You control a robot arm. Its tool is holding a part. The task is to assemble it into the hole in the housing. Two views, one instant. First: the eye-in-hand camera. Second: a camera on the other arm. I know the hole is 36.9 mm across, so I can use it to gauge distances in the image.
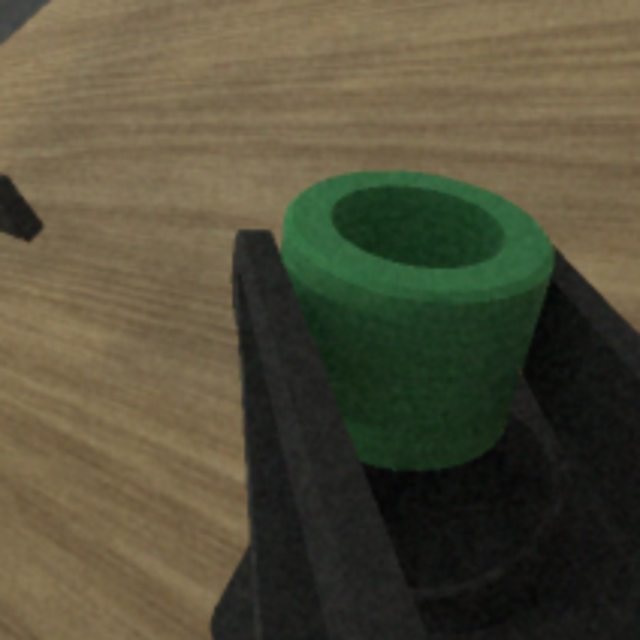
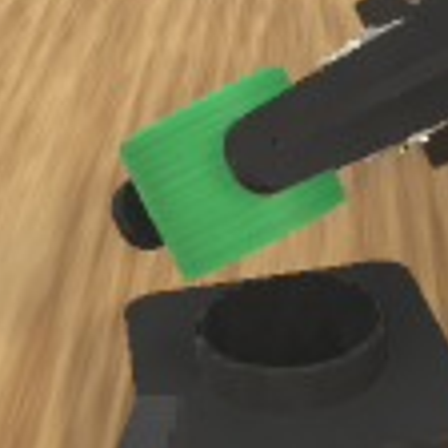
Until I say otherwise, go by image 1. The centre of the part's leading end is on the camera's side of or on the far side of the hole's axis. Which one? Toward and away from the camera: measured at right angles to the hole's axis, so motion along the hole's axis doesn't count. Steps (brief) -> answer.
Image 1: lower end at (382, 387), hole at (431, 488)
Image 2: lower end at (265, 239), hole at (290, 319)
Let g be the gap along the axis, d the offset away from image 1's camera, and s the offset to the right in image 1
s ≈ 1.4 mm
In image 1 it looks 16.4 mm out along the axis: 0.67 g + 0.74 d = 16.4
In image 2 it looks 16.1 mm out along the axis: 0.87 g - 0.39 d + 0.31 s = 16.1
Solving: g = 19.9 mm, d = 4.2 mm
Final answer: Far side

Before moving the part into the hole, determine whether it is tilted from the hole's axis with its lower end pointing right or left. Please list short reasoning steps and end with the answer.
Lower end at (382, 387)
20 mm back along its center line: (405, 279)
If it were straight, that would be at (330, 296)
The difference has a component of 73.0 px right
At about 7.04 px/mm, that's 73.0 / 7.04 = 10.4 mm
Its rear end leans asin(10.4 / 20) = 31° that way, so its lower end points left
Final answer: Left

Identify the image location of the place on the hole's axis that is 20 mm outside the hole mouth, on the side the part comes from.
(384, 407)

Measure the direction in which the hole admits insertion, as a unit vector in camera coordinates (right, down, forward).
[0.52, 0.73, 0.45]

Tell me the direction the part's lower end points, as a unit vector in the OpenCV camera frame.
[0.00, 0.85, 0.52]

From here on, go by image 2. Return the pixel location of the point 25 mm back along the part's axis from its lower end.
(208, 124)

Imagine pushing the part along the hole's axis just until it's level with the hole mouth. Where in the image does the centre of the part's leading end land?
(273, 326)

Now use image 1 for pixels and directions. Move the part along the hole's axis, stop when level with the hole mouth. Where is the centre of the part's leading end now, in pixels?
(429, 467)

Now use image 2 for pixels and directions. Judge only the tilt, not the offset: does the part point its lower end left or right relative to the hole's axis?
Right

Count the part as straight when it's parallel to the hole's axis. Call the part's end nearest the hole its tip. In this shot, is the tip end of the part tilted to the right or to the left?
It's tilted to the right.
